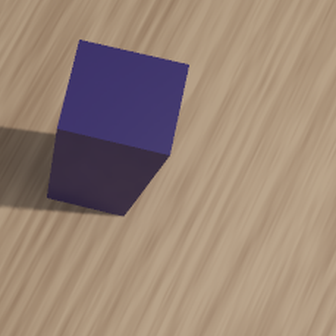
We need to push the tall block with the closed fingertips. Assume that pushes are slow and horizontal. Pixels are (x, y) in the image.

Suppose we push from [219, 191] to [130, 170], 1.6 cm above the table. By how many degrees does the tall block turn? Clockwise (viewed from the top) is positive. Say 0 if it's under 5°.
0
